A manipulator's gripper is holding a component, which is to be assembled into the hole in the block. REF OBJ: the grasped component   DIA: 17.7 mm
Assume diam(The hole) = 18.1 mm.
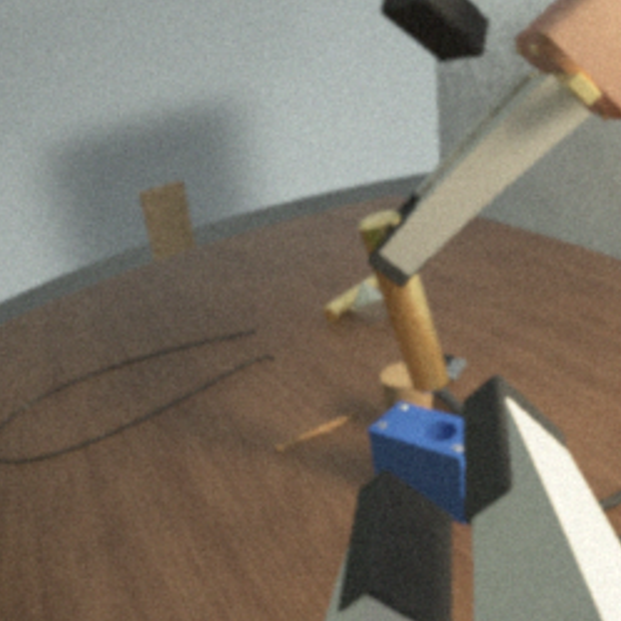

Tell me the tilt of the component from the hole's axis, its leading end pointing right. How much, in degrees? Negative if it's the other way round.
12
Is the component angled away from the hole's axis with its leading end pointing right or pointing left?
right
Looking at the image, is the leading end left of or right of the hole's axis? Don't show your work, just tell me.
left
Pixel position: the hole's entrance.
[439, 430]
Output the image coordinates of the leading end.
[432, 385]
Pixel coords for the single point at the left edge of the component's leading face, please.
[418, 389]
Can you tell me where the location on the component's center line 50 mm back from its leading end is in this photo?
[401, 290]
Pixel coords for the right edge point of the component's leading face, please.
[446, 381]
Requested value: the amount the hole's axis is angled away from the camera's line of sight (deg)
56 degrees
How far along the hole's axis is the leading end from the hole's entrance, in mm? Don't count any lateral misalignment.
26 mm
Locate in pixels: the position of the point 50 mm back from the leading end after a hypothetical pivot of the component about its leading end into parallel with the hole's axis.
[425, 286]
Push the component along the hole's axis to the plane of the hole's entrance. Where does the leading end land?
[435, 431]
